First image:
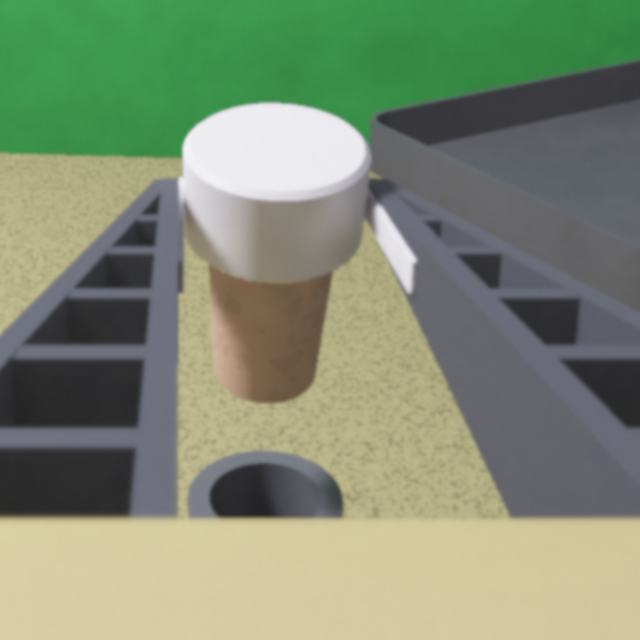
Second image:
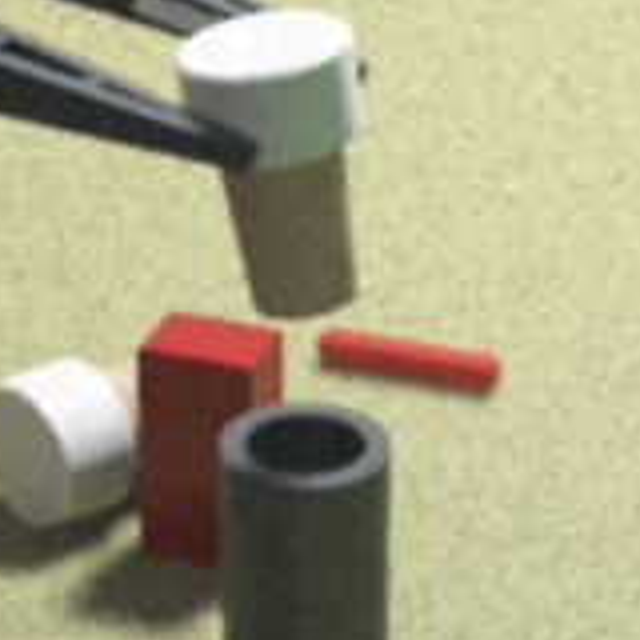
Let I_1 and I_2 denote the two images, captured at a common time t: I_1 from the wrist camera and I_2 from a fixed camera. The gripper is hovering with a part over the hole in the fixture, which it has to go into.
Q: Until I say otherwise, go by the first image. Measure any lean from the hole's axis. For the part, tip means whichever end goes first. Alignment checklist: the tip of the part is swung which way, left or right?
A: left
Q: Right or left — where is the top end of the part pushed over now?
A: It is pushed over to the right.
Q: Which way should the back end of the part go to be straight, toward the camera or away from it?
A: Away from the camera, by 10°.
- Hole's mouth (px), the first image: (264, 497)
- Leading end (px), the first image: (264, 368)
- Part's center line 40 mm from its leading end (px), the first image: (275, 177)
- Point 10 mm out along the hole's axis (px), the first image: (264, 453)
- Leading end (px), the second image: (305, 297)
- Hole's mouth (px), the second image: (305, 444)
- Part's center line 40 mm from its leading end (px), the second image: (267, 77)
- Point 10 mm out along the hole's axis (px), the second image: (305, 392)
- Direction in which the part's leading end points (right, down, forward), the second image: [0.19, 0.92, 0.34]
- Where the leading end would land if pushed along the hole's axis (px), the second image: (305, 444)
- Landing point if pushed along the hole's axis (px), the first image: (264, 497)
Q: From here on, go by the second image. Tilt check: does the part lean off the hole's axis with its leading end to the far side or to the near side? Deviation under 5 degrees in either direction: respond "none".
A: none
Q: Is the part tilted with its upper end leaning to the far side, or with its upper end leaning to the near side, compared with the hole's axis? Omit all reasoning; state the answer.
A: Far side
